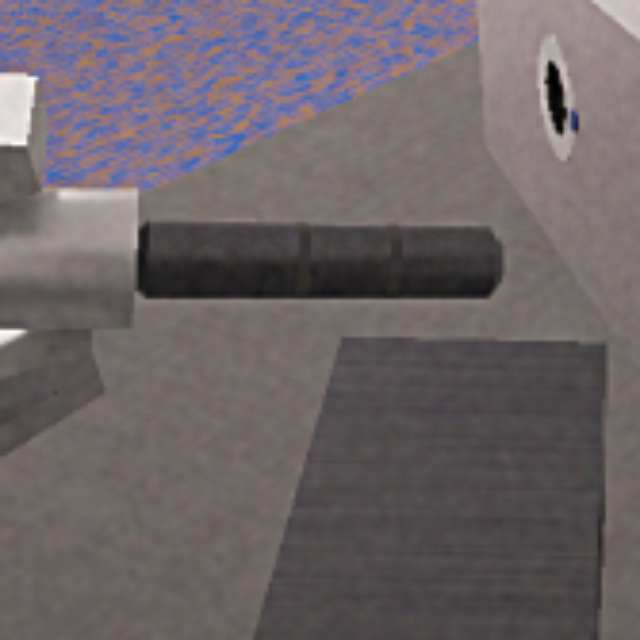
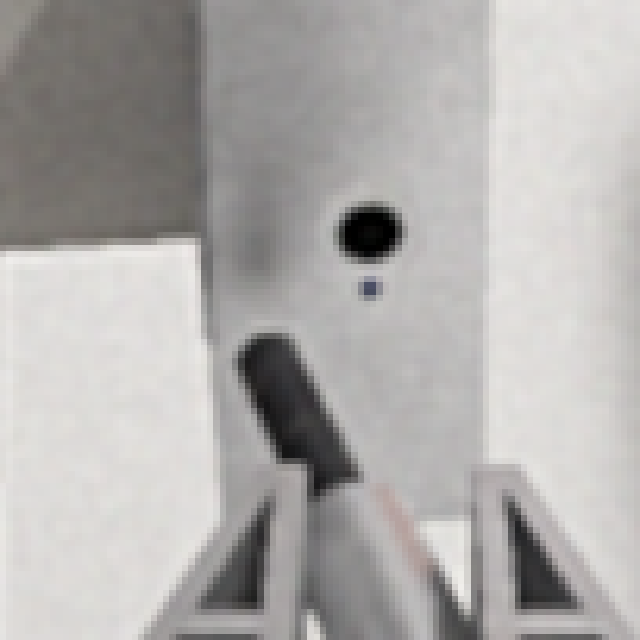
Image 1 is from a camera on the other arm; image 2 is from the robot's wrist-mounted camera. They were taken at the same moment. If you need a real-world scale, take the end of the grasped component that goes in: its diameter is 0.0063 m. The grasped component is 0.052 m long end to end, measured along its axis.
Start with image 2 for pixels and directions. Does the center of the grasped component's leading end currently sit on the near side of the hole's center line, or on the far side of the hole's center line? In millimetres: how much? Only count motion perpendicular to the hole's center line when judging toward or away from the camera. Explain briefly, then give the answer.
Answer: Image 2: tip at [265, 354], hole at [369, 232]
Image 1: tip at [497, 261], hole at [556, 98]
Let g be the gap along the axis, d the offset away from image 2's camera, and s the offset to the right in image 2
s ≈ -12.4 mm
In image 2 it looks 9.0 mm out along the axis: 0.48 g + 0.87 d + 0.06 s = 9.0
In image 1 it looks 6.9 mm out along the axis: 0.97 g - 0.24 d - 0.05 s = 6.9
Solving: g = 8.1 mm, d = 6.7 mm
Answer: 6.7 mm to the far side
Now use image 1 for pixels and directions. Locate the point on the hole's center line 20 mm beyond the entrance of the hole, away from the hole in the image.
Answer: [335, 126]
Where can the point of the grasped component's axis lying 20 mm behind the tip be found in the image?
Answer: [262, 260]
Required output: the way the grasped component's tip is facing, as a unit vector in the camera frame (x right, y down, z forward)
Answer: [0.93, 0.05, 0.36]
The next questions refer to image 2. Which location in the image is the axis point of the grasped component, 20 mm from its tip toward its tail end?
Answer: [319, 470]
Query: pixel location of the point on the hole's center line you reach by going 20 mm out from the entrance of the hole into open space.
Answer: [394, 336]
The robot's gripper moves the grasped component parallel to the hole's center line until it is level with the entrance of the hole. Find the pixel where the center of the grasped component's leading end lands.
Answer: [259, 312]
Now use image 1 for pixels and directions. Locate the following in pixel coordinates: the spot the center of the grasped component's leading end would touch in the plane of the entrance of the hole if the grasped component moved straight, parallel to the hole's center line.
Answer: [586, 247]
